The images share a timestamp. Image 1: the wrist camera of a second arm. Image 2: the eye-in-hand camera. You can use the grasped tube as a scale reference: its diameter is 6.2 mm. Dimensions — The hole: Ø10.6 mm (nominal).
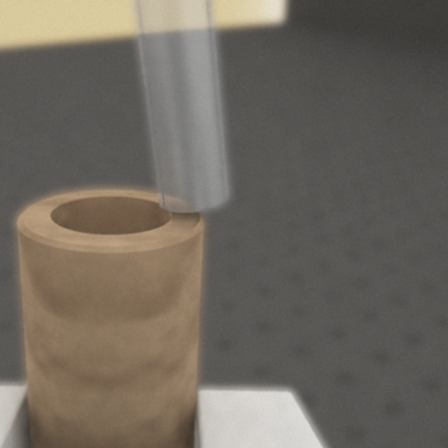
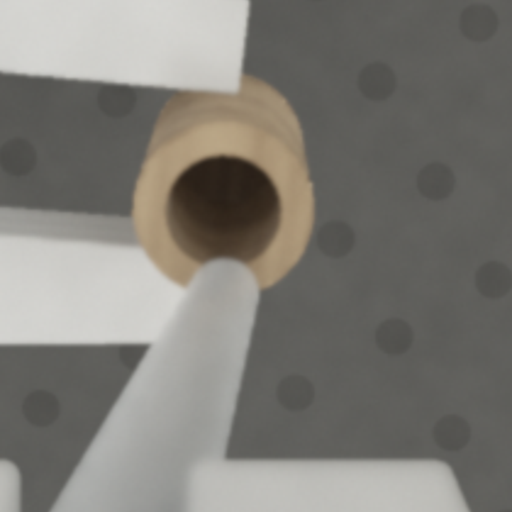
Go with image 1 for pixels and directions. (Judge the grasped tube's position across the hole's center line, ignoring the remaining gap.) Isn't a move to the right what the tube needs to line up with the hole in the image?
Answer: No
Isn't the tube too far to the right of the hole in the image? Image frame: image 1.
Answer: Yes
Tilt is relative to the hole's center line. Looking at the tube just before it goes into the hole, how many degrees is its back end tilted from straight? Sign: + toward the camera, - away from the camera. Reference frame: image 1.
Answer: +3°
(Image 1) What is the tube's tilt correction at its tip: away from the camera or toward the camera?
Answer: The tip needs 3° toward the camera.
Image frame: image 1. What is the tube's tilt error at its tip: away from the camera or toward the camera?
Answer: The tip is off by 3° away from the camera.
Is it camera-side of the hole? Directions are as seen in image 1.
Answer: No.
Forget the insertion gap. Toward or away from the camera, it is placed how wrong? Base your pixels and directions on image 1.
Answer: Too far away from the camera
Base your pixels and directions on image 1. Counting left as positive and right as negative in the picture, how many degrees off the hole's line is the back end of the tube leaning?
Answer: 8°
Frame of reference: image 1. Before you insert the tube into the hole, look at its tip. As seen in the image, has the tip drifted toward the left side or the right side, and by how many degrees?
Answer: The right side, 8 degrees
